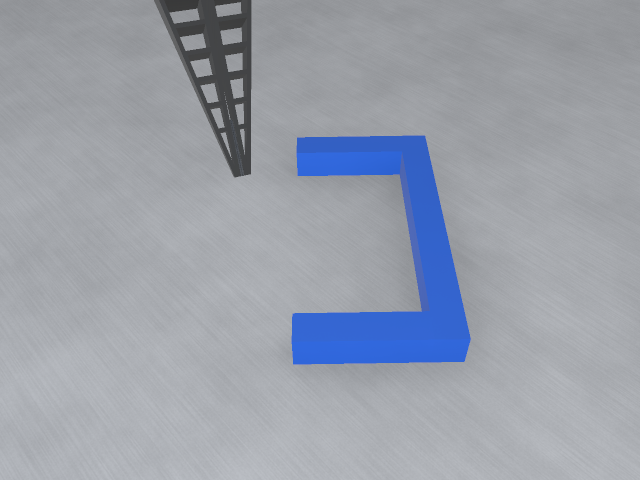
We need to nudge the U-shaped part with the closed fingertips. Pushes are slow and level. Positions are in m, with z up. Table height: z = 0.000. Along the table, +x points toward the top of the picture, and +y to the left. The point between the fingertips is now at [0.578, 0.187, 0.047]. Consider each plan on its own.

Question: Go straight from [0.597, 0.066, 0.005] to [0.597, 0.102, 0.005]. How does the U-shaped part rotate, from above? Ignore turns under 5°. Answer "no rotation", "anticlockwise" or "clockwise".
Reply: anticlockwise

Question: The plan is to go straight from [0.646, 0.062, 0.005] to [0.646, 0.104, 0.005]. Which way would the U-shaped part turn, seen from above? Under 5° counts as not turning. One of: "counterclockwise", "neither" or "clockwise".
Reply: counterclockwise

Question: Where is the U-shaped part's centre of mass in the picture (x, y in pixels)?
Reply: [394, 233]
